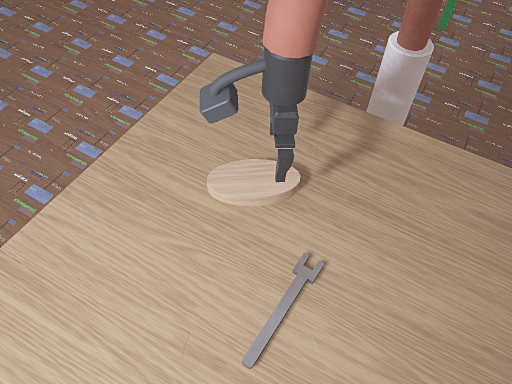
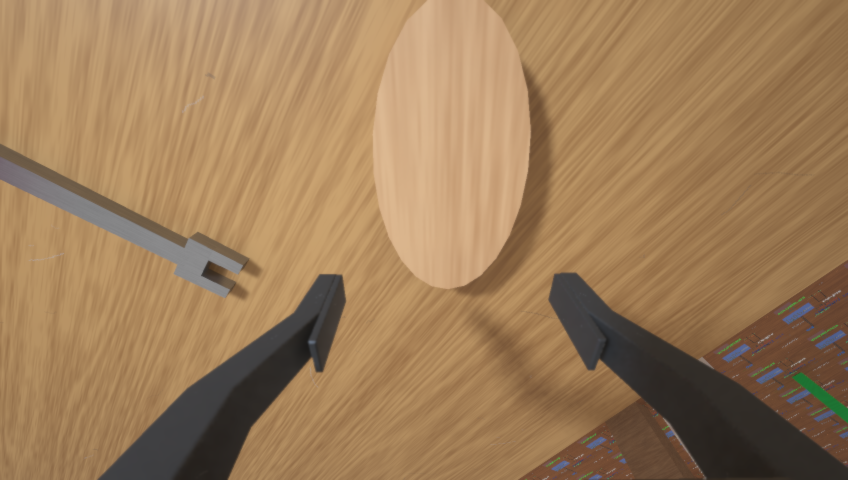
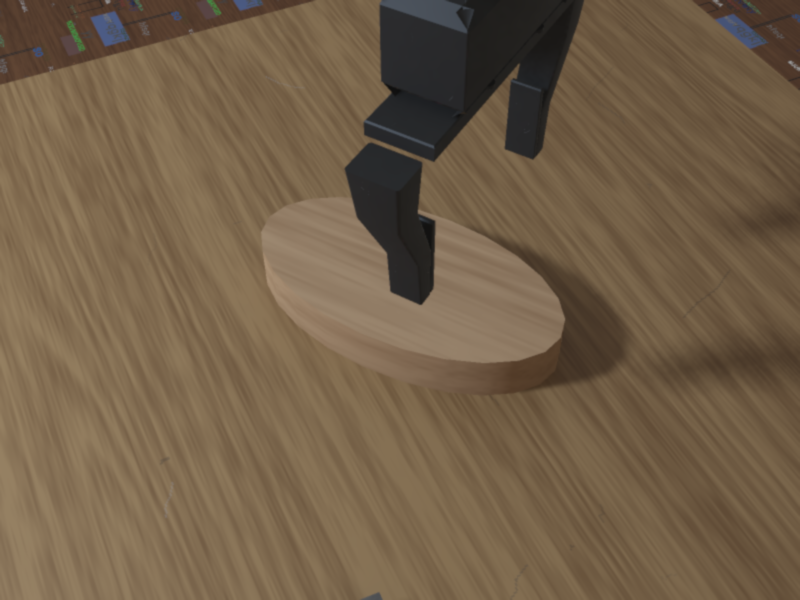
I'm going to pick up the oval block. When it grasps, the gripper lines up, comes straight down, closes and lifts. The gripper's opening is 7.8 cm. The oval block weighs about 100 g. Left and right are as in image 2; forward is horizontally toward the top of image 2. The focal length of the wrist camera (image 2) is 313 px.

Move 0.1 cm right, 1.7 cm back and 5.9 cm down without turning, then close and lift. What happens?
It's held firmly, and lifts cleanly.

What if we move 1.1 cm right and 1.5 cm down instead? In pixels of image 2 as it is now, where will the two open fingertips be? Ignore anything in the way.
[379, 265] and [563, 264]

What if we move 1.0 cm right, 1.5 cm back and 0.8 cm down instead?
[377, 305] and [561, 304]
